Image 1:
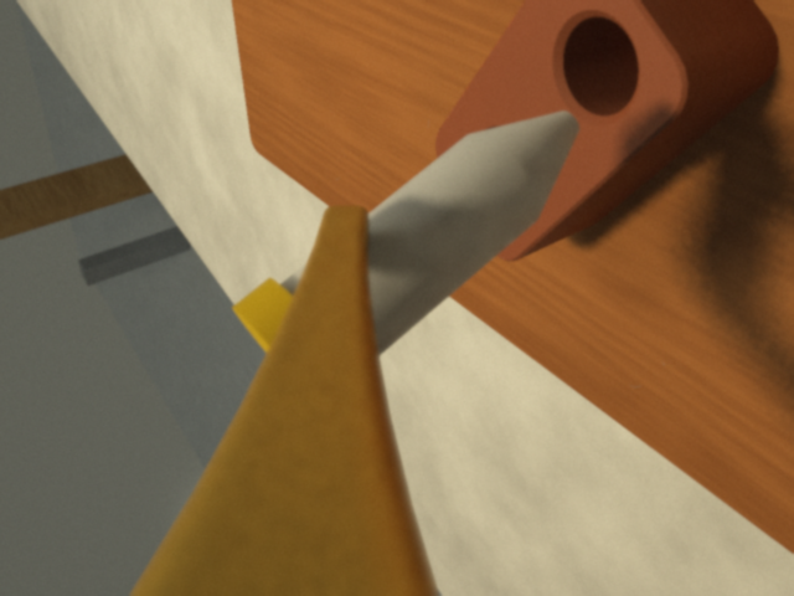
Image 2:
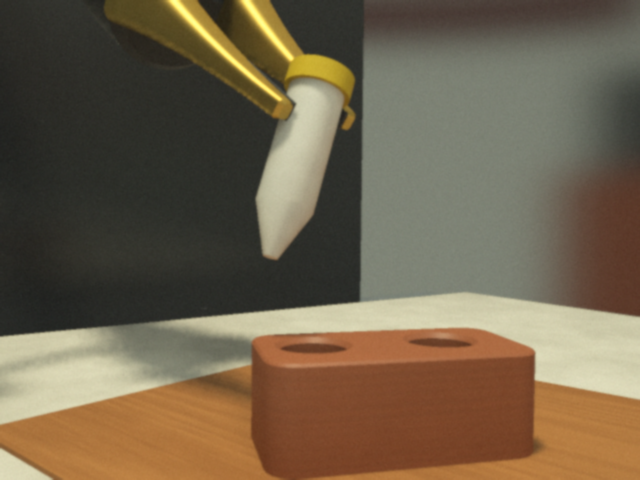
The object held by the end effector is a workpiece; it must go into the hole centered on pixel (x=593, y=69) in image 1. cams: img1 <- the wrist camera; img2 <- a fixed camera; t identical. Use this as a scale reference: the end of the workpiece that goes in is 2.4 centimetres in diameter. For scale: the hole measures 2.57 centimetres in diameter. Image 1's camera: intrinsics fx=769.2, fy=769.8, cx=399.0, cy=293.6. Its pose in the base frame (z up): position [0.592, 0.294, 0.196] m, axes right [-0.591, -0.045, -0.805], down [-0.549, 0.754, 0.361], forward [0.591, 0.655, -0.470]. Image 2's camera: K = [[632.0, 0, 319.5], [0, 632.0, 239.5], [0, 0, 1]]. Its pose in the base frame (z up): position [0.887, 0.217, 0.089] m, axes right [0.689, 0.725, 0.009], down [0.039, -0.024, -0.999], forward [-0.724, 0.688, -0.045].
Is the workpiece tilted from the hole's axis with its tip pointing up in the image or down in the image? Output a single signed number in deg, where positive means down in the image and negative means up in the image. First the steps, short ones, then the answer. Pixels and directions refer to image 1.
Tip at (569, 122)
50 mm back along its center line: (401, 261)
If it were straight, that would be at (387, 188)
The difference has a component of 77.0 px down in the image
At about 5.0 px/mm, that's 77.0 / 5.0 = 15.4 mm
Its rear end leans asin(15.4 / 50) = 18° that way, so its tip points up in the image
Final answer: -18

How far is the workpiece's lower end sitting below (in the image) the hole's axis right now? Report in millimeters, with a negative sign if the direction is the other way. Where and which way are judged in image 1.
10.0

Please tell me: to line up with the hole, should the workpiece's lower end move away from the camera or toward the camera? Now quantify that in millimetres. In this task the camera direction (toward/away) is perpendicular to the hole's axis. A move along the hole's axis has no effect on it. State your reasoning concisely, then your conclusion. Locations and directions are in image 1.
Image 1: tip at (569, 122), hole at (593, 69)
Image 2: tip at (270, 256), hole at (313, 344)
Let g be the gap along the axis, d the offset away from image 1's camera, and s the offset downward in image 1
s ≈ 10.0 mm
In image 1 it looks 7.8 mm out along the axis: 0.69 g + 0.73 d - 0.02 s = 7.8
In image 2 it looks 34.4 mm out along the axis: 0.98 g - 0.04 d + 0.2 s = 34.4
Solving: g = 32.3 mm, d = -19.5 mm
Final answer: away, 19.5 mm

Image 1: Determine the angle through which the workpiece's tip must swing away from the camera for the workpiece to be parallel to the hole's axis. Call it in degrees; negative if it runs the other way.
12
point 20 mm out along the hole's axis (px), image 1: (538, 87)
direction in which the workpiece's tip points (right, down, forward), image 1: [0.75, -0.63, 0.22]
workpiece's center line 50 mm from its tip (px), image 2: (302, 143)
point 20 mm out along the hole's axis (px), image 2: (313, 292)
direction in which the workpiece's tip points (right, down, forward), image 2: [-0.25, 0.94, -0.23]
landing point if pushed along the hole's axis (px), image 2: (269, 337)
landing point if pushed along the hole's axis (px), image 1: (663, 88)

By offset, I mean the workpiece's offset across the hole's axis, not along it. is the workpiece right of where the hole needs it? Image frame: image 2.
no
